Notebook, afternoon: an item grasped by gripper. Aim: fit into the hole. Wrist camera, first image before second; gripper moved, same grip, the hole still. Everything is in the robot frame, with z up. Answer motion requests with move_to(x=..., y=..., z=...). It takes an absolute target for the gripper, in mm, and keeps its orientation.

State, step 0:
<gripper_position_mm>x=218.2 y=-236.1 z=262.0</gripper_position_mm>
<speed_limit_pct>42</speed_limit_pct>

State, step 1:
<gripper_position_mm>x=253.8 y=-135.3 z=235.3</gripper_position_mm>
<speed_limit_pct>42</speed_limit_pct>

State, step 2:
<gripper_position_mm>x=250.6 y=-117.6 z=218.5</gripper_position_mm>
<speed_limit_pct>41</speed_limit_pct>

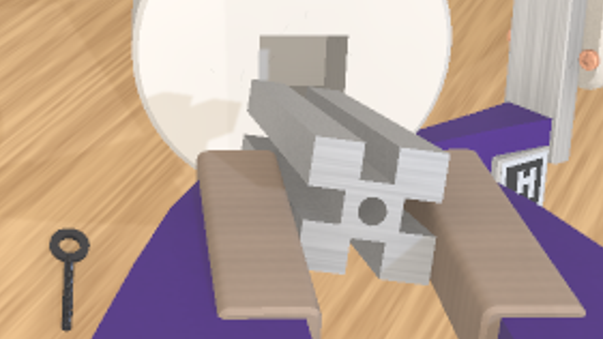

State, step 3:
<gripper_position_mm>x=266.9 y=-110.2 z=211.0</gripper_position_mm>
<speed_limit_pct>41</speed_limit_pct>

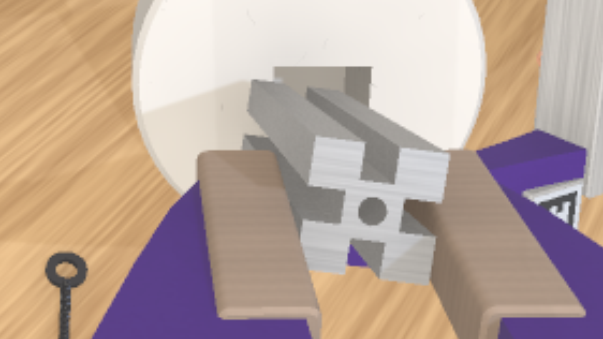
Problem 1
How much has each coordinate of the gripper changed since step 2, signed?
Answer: x=16.3 y=7.4 z=-7.5

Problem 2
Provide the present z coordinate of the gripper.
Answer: 211.0 mm

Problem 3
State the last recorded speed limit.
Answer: 41%
